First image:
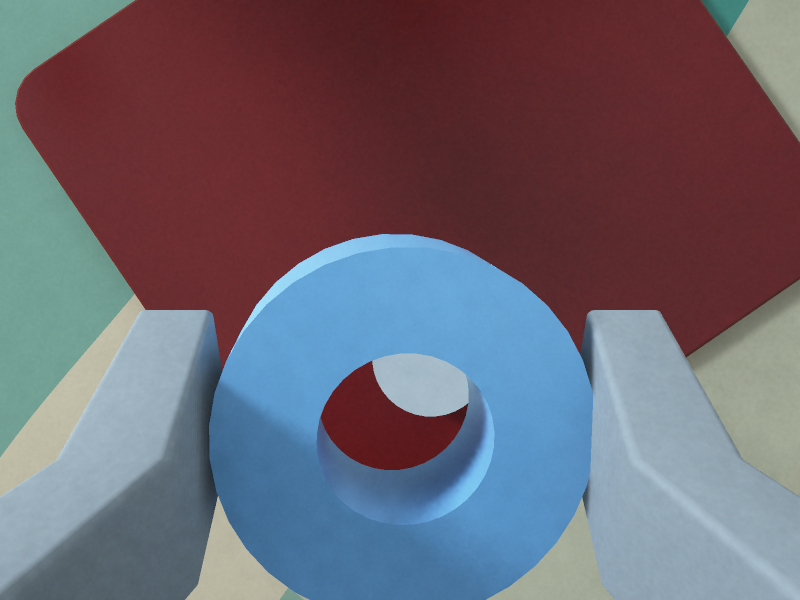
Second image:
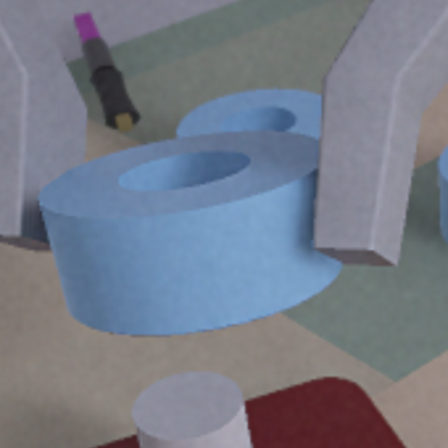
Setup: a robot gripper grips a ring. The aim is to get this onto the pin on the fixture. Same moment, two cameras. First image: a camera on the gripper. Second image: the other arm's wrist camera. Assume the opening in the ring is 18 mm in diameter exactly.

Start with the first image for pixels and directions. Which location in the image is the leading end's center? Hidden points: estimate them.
(393,397)
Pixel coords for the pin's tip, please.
(430,357)
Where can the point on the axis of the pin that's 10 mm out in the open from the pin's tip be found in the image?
(433,361)
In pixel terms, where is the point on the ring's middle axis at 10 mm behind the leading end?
(401,423)
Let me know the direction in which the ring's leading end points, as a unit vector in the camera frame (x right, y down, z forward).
[-0.09, -0.16, 0.98]
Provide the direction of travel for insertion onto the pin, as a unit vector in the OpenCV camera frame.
[0.00, 0.02, 1.00]
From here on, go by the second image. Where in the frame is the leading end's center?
(206,279)
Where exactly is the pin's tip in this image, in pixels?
(187,404)
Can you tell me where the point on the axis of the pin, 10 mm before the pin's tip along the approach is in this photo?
(175,350)
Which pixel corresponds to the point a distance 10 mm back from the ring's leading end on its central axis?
(192,210)
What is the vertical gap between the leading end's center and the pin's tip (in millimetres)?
20.0 mm
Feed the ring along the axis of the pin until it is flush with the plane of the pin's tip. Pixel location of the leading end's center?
(226,391)
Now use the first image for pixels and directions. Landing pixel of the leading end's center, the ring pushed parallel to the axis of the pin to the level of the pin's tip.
(394,383)
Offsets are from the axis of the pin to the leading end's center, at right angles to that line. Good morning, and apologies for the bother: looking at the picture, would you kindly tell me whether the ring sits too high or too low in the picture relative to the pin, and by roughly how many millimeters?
Too low, by 3.7 mm
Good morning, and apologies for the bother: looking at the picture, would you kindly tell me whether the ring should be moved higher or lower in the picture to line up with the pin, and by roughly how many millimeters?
Higher, by 3.7 mm
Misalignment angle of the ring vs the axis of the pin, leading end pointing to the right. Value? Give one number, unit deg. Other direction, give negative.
-5
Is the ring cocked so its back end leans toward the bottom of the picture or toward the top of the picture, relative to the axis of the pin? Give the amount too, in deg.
down, 10°
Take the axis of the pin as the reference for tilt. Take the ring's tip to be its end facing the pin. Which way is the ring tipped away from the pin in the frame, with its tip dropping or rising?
rising
